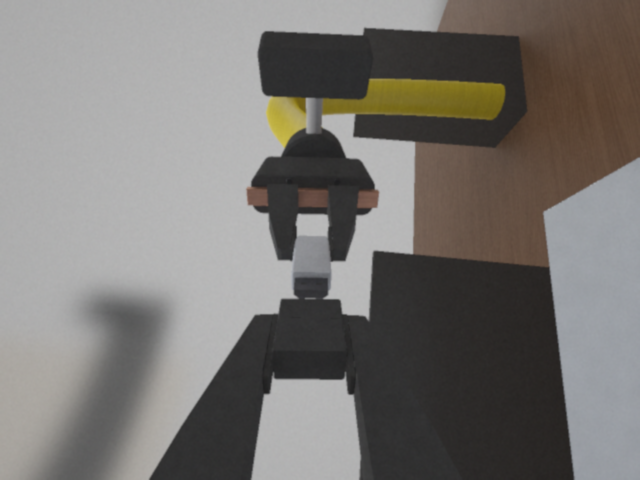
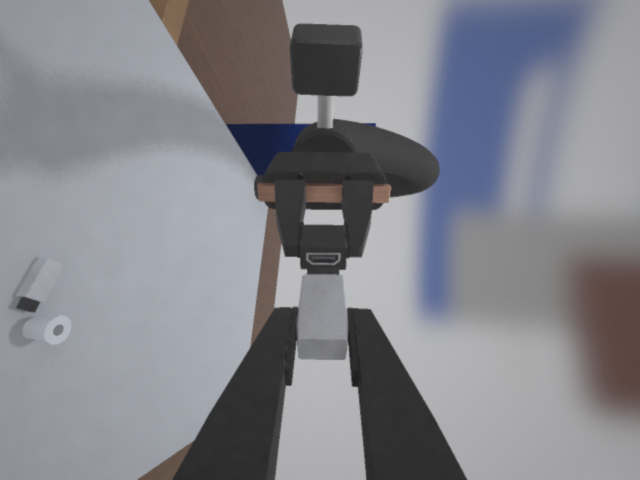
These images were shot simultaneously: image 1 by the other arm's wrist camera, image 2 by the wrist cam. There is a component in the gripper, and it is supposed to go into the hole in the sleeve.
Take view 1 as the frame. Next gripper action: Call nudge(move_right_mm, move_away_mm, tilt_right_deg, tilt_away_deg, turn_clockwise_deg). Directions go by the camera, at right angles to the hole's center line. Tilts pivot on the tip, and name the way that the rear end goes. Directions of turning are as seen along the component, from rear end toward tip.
nudge(0.0, 0.0, 0, 0, 0)
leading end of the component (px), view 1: (310, 294)
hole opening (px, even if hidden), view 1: (310, 312)
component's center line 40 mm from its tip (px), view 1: (311, 246)
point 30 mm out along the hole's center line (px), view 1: (311, 268)
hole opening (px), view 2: (323, 258)
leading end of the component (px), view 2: (323, 271)
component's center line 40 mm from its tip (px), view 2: (322, 341)
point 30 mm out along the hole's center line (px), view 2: (322, 300)
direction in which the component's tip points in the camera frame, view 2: [0.02, -0.48, 0.88]
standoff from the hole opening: 11 mm
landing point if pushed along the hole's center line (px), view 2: (323, 258)
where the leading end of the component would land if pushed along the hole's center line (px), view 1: (310, 312)

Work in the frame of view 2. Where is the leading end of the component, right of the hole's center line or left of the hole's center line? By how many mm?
0 mm
